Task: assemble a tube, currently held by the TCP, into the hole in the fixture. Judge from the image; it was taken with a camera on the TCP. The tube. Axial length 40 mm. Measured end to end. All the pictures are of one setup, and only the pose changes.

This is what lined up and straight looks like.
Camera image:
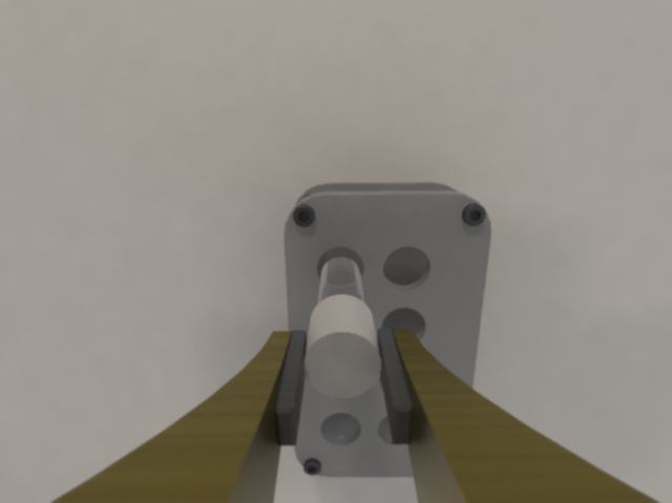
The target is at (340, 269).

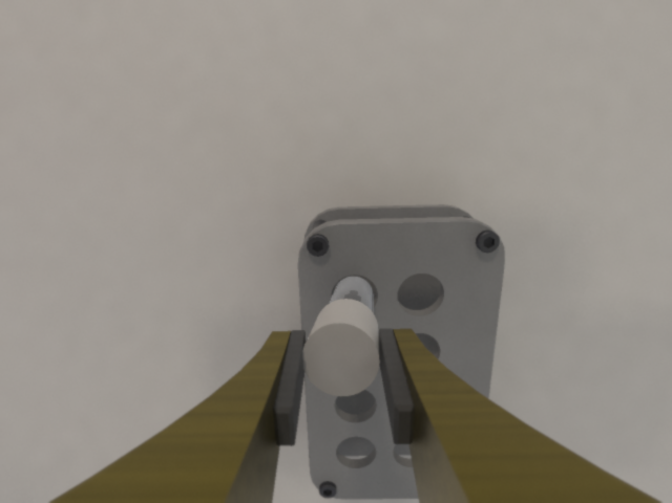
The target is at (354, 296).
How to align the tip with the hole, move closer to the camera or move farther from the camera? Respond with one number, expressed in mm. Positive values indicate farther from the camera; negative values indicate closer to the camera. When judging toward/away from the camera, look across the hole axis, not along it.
1.6
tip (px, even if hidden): (353, 294)
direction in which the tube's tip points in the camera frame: [0.10, -0.15, 0.98]

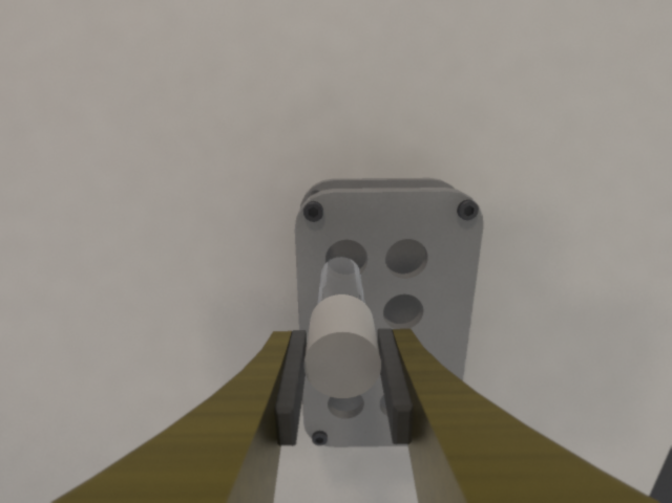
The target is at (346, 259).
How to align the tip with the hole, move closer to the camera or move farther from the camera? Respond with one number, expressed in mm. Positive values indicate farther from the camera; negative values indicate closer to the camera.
1.4
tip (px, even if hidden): (340, 274)
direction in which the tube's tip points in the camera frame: [0.00, -0.30, 0.95]

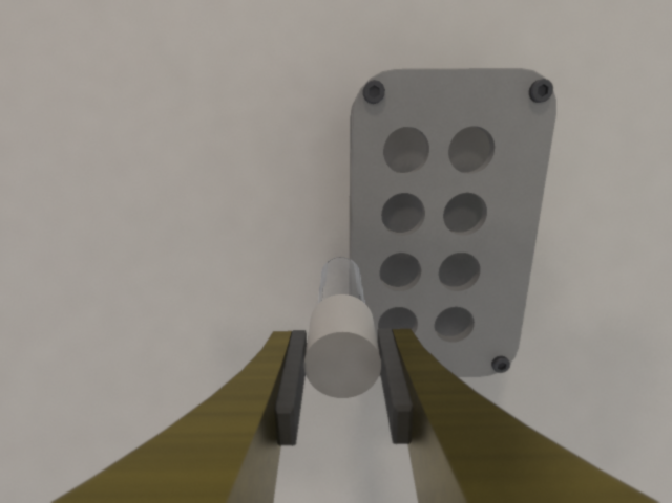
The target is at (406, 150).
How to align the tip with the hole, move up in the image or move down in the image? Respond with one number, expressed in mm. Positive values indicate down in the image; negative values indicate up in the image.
-29.8
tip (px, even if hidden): (340, 274)
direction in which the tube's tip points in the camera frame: [0.00, -0.30, 0.95]

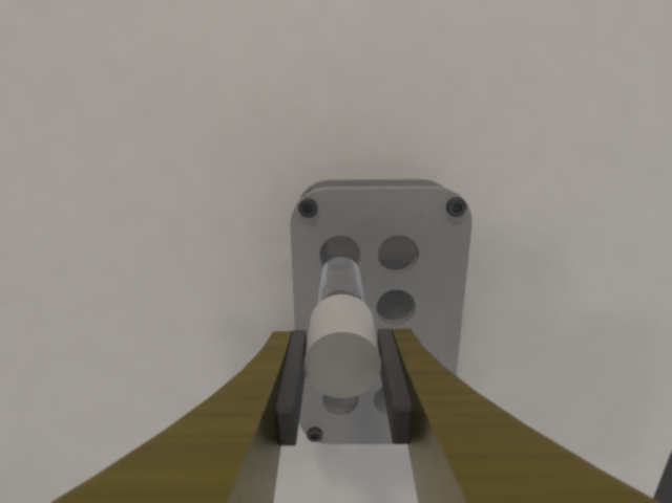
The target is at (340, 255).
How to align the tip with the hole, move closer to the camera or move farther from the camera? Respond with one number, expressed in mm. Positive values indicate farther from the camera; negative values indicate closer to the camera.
0.7
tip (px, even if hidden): (340, 274)
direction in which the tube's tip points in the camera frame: [0.00, -0.30, 0.95]

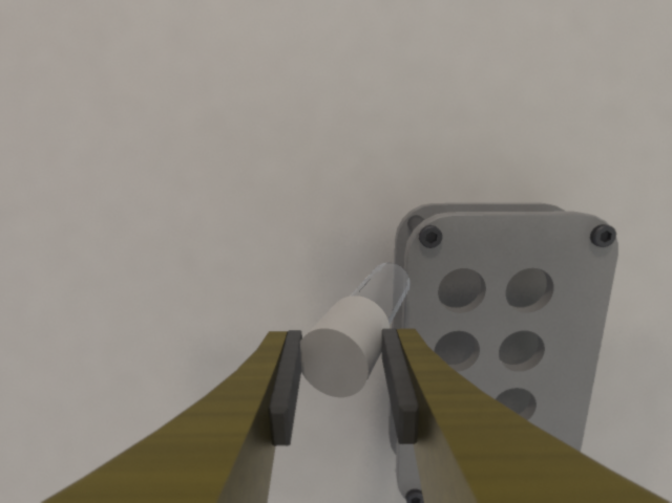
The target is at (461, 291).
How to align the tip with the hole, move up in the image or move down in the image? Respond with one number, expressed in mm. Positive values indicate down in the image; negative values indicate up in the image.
3.7
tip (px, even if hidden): (390, 280)
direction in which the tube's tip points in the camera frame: [0.36, -0.26, 0.89]

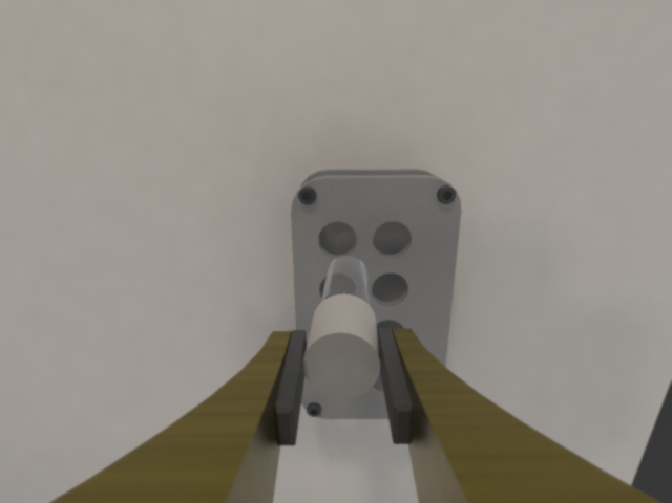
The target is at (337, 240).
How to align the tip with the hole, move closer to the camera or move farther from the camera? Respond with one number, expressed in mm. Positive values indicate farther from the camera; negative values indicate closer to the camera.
-0.5
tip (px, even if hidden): (347, 272)
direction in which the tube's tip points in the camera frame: [0.05, -0.32, 0.95]

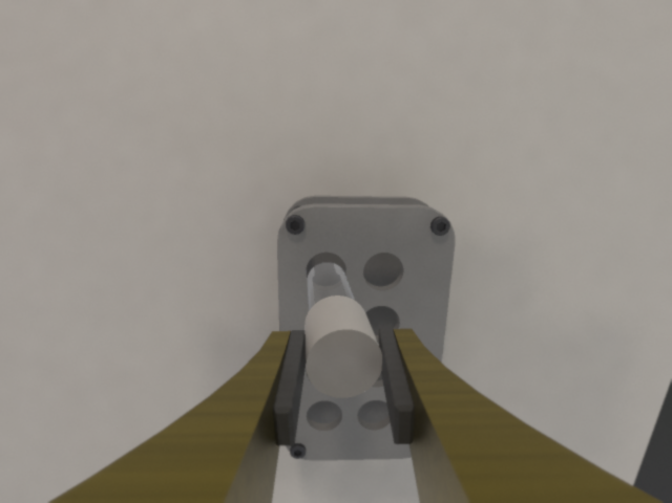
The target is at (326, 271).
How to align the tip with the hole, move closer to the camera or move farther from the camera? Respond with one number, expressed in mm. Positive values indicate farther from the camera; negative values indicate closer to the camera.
4.0
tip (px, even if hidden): (326, 279)
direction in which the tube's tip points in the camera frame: [-0.10, -0.26, 0.96]
